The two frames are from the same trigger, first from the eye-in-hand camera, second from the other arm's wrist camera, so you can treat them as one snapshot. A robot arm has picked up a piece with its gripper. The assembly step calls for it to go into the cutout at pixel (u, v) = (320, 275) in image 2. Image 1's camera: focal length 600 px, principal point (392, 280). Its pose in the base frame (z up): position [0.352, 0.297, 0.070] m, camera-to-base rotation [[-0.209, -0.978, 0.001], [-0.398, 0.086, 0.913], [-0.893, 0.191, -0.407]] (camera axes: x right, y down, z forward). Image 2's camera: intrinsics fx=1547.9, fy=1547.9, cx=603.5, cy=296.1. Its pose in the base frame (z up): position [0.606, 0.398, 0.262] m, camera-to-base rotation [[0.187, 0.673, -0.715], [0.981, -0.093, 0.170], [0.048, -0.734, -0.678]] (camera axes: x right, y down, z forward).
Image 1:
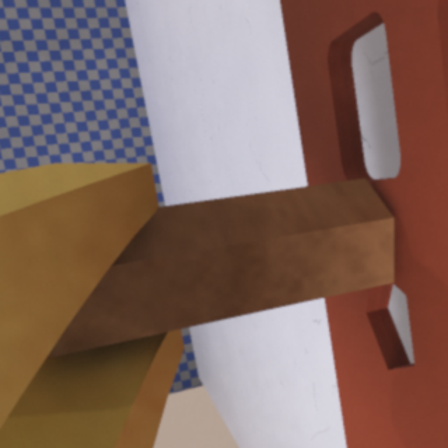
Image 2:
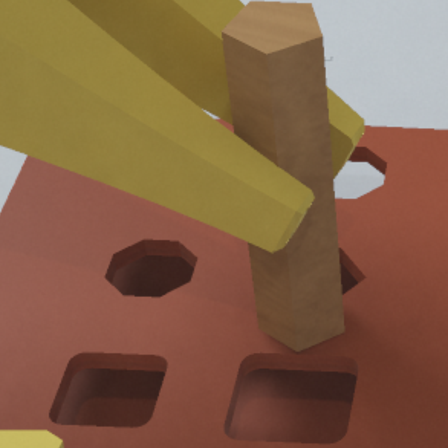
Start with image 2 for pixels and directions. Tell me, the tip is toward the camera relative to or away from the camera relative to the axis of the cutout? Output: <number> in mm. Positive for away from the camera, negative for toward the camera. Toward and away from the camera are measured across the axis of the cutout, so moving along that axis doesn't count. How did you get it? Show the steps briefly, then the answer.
Image 2: tip at (303, 320), cutout at (320, 275)
Image 1: tip at (373, 234), cutout at (388, 322)
Let g be the gap along the axis, d the offset away from image 2's camera, and s the offset to the right in image 2
s ≈ -4.5 mm
In image 2 it looks -9.3 mm out along the axis: 0.75 g + 0.67 d + 0.01 s = -9.3
In image 1 it looks -15.0 mm across the axis (down is positive): 1.0 d - 0.05 s = -15.0
Solving: g = 1.3 mm, d = -15.2 mm
So: -15.2
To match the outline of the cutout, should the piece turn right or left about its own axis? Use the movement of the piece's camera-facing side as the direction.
right
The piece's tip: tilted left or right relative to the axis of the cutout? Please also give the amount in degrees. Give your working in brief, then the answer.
Tip at (303, 320)
50 mm back along its center line: (285, 132)
If it were straight, that would be at (281, 132)
The difference has a component of 3.2 px right
At about 5.3 px/mm, that's 3.2 / 5.3 = 0.6 mm
Its tail end leans asin(0.6 / 50) = 1° that way, so its tip points left
So: left, 1°
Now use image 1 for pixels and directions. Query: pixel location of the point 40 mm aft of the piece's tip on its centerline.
(120, 280)
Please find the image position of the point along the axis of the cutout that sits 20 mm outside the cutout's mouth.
(279, 348)
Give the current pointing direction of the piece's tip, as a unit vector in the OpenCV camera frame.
[0.90, -0.19, 0.40]
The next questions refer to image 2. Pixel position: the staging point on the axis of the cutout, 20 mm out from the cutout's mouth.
(312, 205)
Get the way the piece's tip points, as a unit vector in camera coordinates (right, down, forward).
[-0.06, 0.74, 0.67]
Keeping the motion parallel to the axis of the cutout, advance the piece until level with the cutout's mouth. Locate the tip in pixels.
(304, 324)
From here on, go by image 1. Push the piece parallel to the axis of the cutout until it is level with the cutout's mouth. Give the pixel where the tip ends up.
(379, 233)
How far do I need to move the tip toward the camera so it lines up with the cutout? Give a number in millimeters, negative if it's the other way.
-4.1
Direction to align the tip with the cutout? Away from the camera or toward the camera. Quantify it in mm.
away, 4.1 mm
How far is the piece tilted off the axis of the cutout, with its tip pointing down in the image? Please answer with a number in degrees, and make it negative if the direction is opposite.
0
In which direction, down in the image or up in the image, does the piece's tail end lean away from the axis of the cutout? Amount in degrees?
0°
